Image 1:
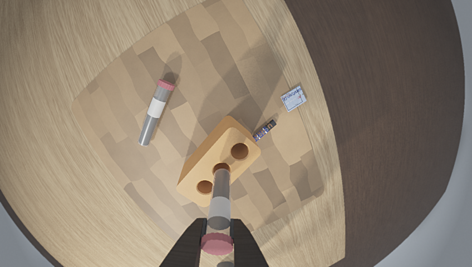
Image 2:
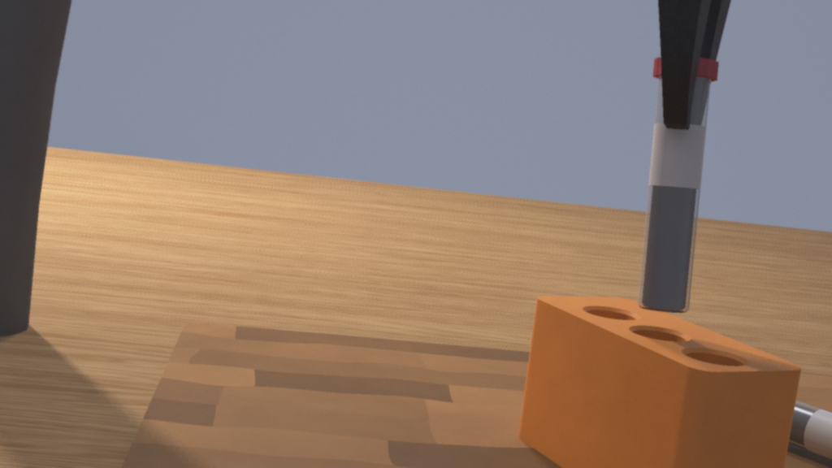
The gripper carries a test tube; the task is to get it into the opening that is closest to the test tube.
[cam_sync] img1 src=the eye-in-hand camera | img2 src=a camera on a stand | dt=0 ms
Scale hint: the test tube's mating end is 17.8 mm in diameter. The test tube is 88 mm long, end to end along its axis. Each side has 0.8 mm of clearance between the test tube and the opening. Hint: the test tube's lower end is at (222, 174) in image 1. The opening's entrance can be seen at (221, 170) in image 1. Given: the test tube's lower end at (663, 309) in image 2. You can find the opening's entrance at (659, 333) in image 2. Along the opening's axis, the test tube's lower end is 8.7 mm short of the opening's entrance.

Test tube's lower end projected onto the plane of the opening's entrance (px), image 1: (222, 170)
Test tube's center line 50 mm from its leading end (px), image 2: (676, 169)
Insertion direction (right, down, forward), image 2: [-0.11, 0.98, 0.15]
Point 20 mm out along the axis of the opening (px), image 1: (222, 180)

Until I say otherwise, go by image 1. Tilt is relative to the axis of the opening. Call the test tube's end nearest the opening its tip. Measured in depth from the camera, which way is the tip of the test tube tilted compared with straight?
Toward the camera
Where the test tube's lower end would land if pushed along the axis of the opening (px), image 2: (659, 333)
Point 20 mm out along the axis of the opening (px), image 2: (668, 278)
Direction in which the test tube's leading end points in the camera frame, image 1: [0.00, -0.37, 0.93]
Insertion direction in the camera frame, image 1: [-0.09, -0.31, 0.95]
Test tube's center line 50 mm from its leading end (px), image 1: (219, 209)

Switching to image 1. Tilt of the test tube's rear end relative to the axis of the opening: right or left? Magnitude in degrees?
Left, 6°

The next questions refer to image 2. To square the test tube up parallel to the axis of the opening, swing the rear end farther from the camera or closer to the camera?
Closer

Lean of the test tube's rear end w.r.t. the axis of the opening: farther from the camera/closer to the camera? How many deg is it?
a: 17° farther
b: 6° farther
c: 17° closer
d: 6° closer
b

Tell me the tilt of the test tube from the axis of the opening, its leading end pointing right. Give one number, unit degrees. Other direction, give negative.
+3

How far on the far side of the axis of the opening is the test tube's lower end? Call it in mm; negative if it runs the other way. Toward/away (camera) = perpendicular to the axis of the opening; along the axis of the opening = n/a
-0.5
